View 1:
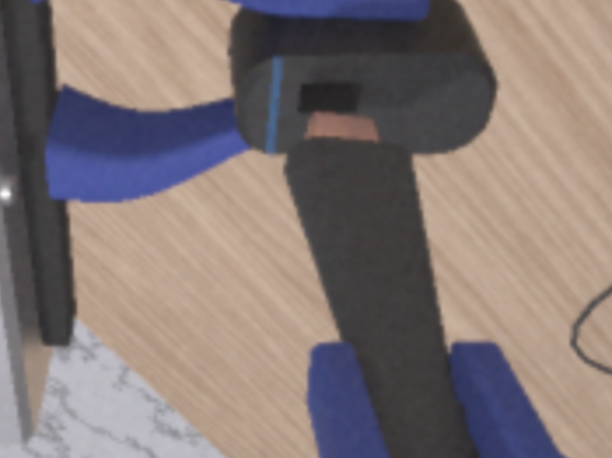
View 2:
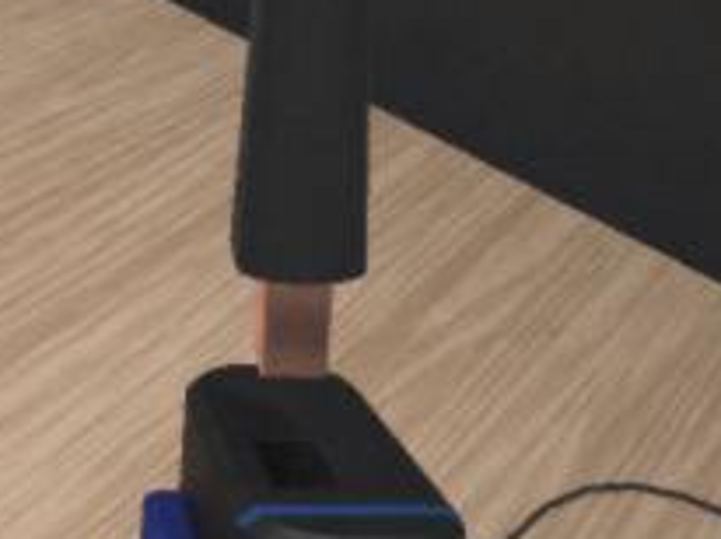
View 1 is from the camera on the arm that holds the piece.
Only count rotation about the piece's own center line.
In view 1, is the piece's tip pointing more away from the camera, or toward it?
away
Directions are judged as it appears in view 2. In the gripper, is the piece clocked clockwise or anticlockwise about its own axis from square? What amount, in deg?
clockwise, 8°
